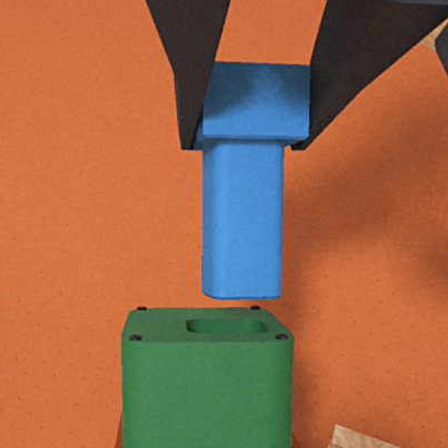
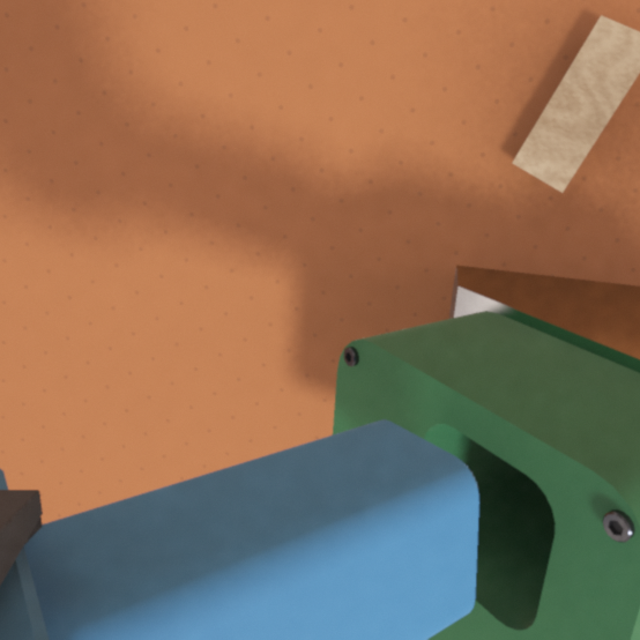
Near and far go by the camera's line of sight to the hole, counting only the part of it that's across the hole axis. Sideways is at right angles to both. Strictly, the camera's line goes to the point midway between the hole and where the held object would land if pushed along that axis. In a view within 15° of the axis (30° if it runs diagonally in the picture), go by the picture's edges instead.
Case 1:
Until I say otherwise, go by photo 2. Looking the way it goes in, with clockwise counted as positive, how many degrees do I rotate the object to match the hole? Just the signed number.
+8
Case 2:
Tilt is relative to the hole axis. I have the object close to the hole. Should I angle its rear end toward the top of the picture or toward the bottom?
Bottom
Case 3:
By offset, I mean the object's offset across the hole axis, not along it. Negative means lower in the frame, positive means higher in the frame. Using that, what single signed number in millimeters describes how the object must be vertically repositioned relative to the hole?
-5.9 mm
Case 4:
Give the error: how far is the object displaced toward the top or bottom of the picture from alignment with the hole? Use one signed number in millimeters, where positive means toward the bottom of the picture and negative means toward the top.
-5.9 mm
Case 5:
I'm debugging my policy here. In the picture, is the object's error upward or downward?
Upward
